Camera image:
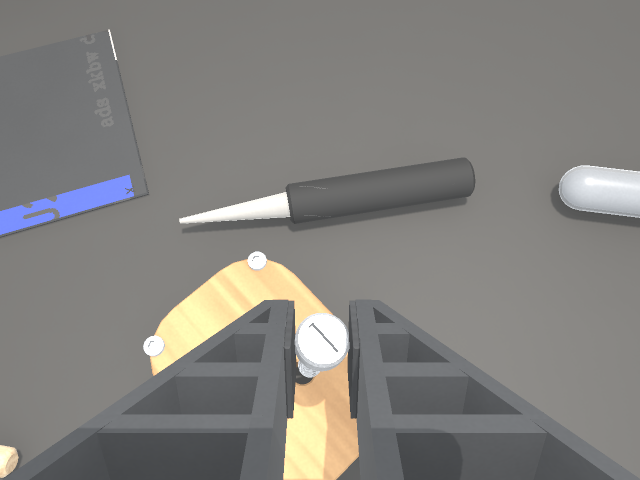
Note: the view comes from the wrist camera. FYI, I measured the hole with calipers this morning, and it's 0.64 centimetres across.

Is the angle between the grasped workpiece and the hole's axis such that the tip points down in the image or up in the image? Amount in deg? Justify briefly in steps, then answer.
Tip at x=309, y=366
20 mm back along its center line: x=318, y=347
If it were straight, that would be at x=307, y=350
The difference has a component of 2.8 px up in the image
At about 4.62 px/mm, that's 2.8 / 4.62 = 0.6 mm
Its upper end leans asin(0.6 / 20) = 2° that way, so its tip points down in the image
=> down, 2°
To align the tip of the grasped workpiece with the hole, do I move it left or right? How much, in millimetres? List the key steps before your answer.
Tip at x=309, y=366, hole at x=302, y=372
Gap along the axis ≈ 8.8 mm
Pushed straight in, it lands at x=310, y=371
Its miss has a component of 7.9 px right
Scale that way ≈ 3.73 px/mm
Offset = 7.9 / 3.73 = 2.1 mm
=> left, 2.1 mm
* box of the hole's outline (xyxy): [290, 360, 314, 384]
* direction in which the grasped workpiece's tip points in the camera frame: [-0.12, 0.42, 0.90]
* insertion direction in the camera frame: [0.00, 0.39, 0.92]
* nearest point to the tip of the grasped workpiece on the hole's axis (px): x=301, y=366
